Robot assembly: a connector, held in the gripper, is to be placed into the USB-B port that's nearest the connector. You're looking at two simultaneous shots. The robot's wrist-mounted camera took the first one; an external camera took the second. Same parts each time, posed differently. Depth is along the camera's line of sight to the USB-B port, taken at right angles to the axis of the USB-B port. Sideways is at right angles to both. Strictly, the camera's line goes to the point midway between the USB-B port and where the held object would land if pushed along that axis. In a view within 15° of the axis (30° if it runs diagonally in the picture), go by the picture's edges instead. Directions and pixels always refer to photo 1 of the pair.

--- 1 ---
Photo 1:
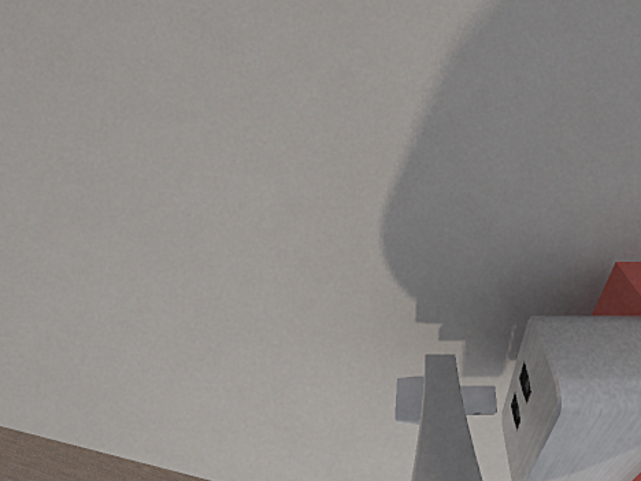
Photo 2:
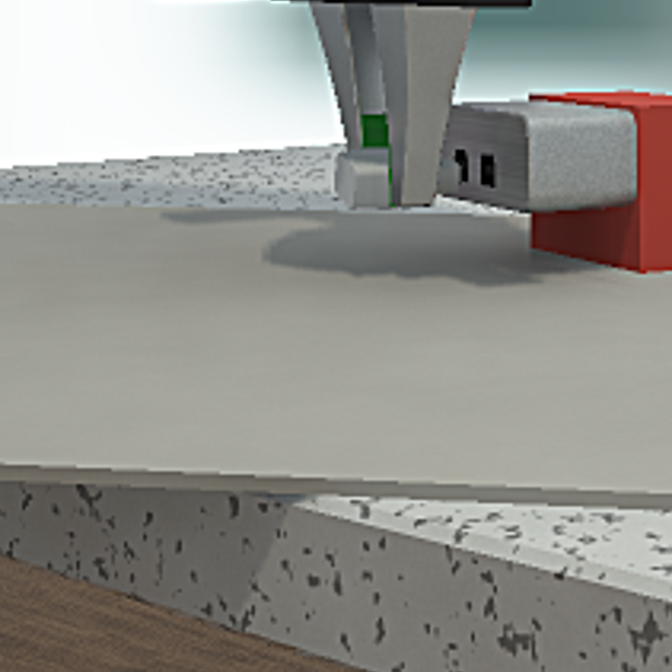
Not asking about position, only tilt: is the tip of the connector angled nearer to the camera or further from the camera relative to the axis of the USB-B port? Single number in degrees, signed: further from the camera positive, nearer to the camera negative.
0.0

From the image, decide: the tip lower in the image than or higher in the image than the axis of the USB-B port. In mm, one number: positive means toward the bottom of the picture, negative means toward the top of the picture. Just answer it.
-3.1

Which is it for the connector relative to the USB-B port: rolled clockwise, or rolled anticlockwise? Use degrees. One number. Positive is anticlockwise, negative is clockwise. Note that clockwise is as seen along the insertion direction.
-18.8

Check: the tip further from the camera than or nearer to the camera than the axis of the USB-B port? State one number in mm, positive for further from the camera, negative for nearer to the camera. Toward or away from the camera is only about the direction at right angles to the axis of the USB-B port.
-4.0

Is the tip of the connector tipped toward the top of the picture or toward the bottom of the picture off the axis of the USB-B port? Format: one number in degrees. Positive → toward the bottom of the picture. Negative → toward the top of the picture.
0.0
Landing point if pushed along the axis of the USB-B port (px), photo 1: (517, 400)

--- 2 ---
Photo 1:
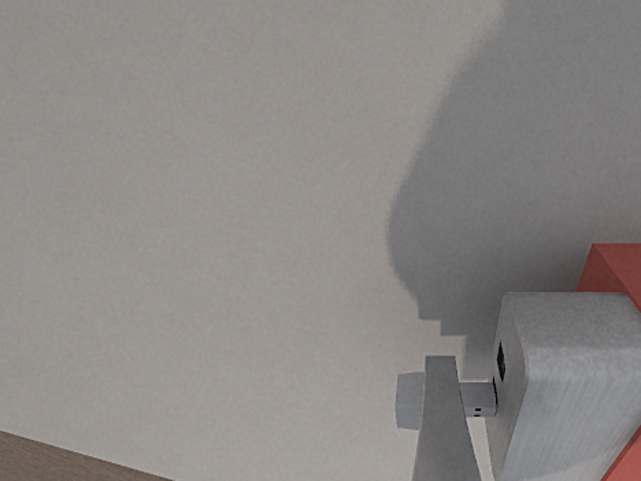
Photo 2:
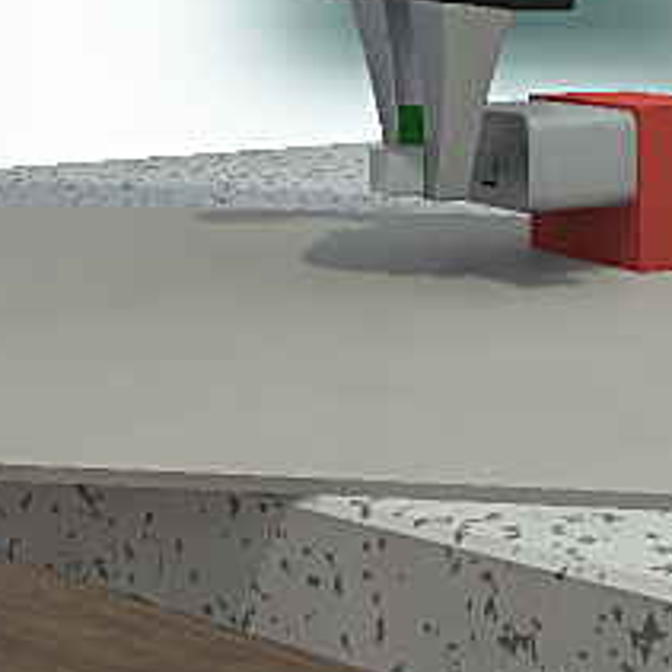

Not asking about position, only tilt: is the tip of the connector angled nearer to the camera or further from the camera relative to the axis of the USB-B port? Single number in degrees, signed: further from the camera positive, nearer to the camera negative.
0.0

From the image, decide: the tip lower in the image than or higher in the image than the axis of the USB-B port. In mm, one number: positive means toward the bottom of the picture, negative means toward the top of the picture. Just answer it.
+1.4

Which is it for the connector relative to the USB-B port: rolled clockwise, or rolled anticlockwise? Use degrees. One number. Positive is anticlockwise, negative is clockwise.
-0.9

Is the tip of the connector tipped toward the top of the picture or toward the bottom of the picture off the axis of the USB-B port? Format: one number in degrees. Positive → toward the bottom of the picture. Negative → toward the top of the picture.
0.0
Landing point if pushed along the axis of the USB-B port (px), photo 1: (494, 400)
